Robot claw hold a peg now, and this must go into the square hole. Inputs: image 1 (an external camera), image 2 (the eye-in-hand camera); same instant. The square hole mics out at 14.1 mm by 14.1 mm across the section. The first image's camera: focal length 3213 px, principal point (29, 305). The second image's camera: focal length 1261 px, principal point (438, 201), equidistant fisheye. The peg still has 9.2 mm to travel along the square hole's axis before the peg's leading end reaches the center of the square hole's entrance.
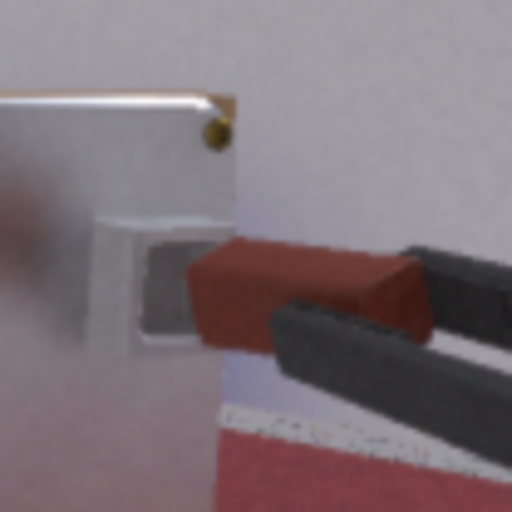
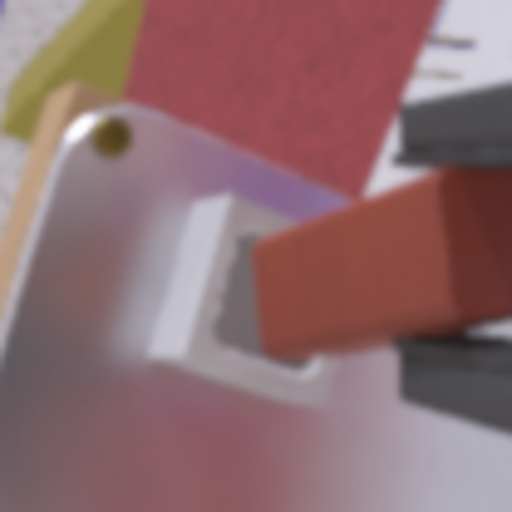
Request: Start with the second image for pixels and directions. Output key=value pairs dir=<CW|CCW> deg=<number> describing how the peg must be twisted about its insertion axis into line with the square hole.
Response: dir=CW deg=20.7
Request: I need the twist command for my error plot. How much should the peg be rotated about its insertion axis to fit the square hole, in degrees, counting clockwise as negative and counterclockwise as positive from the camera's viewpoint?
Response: -20.7°
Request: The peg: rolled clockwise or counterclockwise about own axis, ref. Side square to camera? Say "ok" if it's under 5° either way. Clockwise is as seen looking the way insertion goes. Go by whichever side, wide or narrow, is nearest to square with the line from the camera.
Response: Clockwise
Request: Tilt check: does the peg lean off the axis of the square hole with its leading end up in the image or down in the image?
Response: Down
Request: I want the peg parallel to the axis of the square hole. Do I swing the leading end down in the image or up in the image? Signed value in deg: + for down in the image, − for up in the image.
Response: -7.2
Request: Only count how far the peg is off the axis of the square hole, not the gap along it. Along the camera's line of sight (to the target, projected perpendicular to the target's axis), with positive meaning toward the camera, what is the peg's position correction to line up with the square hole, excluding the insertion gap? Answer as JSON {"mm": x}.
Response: {"mm": -1}
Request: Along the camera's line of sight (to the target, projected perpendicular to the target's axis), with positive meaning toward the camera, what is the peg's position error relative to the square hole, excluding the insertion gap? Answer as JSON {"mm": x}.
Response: {"mm": 1}
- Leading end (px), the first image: (220, 291)
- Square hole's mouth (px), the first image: (181, 291)
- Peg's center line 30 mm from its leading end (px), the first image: (374, 312)
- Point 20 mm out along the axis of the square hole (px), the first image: (267, 312)
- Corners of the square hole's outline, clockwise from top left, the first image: (148, 247), (220, 244), (214, 335), (142, 339)
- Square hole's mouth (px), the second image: (279, 302)
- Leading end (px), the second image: (308, 297)
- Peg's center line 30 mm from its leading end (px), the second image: (471, 250)
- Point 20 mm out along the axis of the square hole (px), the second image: (372, 299)
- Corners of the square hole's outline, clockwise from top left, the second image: (245, 225), (343, 265), (313, 377), (211, 341)
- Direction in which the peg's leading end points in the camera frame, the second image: [-0.58, 0.21, 0.79]
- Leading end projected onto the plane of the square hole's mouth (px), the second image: (268, 299)
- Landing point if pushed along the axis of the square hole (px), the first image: (182, 282)
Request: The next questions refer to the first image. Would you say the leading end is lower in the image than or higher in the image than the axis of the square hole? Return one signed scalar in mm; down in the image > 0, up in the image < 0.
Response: -1
